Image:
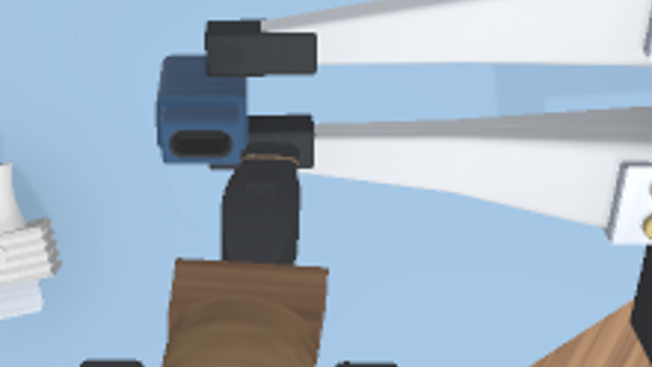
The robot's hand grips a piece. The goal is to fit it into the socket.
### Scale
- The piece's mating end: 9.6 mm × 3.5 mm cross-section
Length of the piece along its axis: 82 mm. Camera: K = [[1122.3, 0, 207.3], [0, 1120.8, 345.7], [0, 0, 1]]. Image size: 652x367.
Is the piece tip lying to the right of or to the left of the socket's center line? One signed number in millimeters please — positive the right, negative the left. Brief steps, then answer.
Tip at (271, 150), socket at (200, 144)
Gap along the axis ≈ 8.7 mm
Pushed straight in, it lands at (270, 129)
Its miss has a component of 69.9 px to the right
Scale that way ≈ 5.52 px/mm
Offset = 69.9 / 5.52 = 12.7 mm
So: 12.7

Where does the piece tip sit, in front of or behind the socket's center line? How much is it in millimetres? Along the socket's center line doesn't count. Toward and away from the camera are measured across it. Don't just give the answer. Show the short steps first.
Tip at (271, 150), socket at (200, 144)
Gap along the axis ≈ 8.7 mm
Pushed straight in, it lands at (270, 129)
Its miss has a component of 14.5 px toward the viewer
Scale that way ≈ 5.08 px/mm
Offset = 14.5 / 5.08 = 2.9 mm
So: 2.9 mm in front

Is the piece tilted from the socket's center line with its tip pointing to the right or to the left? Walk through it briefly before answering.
Tip at (271, 150)
50 mm back along its center line: (243, 335)
If it were straight, that would be at (281, 310)
The difference has a component of 37.1 px to the left
At about 7.18 px/mm, that's 37.1 / 7.18 = 5.2 mm
Its rear end leans asin(5.2 / 50) = 6° that way, so its tip points to the right
So: Right

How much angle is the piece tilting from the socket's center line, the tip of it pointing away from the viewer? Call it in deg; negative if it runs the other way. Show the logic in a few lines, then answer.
If it were straight, the piece would be seen about 26° from end-on
It's seen about 31° from end-on
Its rear end leans 31 - 26 = 5° away from the viewer, so its tip points toward the viewer
So: -5

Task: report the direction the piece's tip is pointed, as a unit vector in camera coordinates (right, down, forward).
[0.12, -0.65, 0.75]

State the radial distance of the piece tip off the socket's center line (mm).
13.0
